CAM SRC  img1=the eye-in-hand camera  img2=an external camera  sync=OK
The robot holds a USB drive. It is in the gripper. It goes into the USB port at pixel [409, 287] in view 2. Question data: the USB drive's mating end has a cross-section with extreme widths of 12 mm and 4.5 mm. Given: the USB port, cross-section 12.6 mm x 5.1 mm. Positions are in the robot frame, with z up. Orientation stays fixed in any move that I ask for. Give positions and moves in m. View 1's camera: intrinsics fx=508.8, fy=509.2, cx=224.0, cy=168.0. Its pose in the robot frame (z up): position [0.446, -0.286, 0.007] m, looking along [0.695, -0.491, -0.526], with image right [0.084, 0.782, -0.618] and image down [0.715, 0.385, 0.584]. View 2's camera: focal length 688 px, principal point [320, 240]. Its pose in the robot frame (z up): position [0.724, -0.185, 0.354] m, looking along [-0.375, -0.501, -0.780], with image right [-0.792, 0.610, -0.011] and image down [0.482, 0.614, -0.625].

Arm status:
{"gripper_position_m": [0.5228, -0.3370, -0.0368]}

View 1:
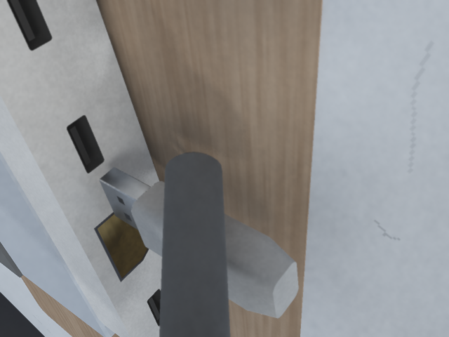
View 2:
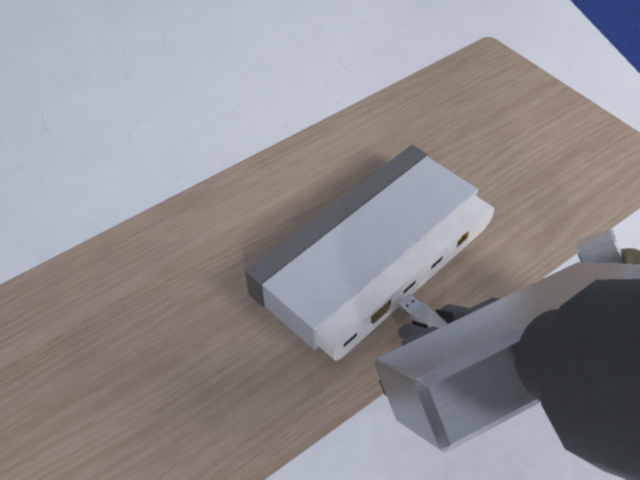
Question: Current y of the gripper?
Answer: -0.3370 m

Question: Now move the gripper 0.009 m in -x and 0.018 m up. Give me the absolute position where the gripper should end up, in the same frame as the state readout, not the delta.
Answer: [0.5138, -0.3370, -0.0188]
